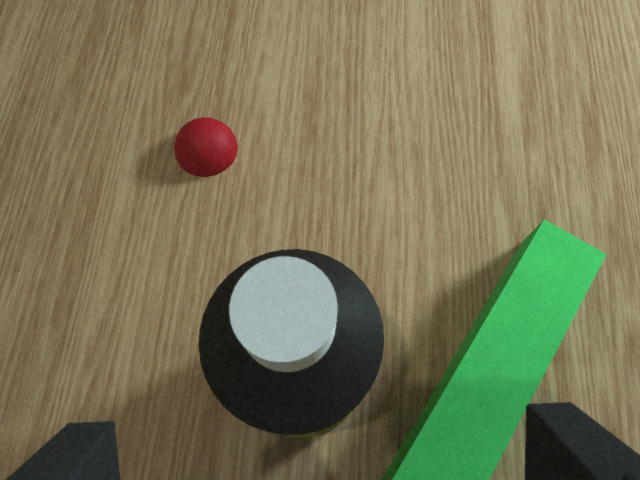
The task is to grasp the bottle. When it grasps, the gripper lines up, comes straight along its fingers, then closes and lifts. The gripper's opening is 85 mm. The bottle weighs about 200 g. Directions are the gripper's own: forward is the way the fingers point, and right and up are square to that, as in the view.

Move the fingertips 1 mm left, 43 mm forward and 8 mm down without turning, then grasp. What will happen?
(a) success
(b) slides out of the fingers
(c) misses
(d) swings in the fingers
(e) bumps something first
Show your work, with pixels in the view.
Open fingertips: (172, 407) and (462, 395)
Their height above the table: 96 mm
Way in: clear.
The fingers overlap it by 3 mm from their tips.
They meet a corner or a slope.
That's too steep for friction to hold.
Answer: b

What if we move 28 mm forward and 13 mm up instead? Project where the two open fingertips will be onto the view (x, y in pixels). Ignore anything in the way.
(154, 358) and (482, 345)

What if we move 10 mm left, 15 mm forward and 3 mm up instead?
(100, 419) and (458, 404)

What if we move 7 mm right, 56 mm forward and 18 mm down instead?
(210, 417) and (474, 406)
